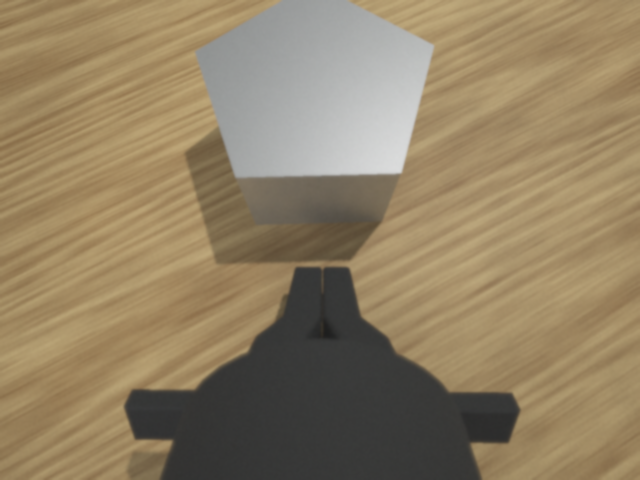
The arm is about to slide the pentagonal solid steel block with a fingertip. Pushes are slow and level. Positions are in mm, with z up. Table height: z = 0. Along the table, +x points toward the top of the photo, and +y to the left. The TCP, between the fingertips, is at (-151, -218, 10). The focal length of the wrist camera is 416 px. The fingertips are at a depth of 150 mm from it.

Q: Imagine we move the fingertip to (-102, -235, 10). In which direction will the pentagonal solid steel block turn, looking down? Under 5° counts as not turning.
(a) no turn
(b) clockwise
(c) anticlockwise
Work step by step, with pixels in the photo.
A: The push goes from (322, 286) to (365, 164).
In the photo, it goes mostly up.
The center of mass is at (316, 117). Projected to the push's height, it's at (316, 134).
The push's line passes right of the center of mass.
Pushing up, right of the center of mass, turns it counterclockwise.
Answer: c

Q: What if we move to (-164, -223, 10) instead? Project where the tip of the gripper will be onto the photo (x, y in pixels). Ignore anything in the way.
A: (335, 321)
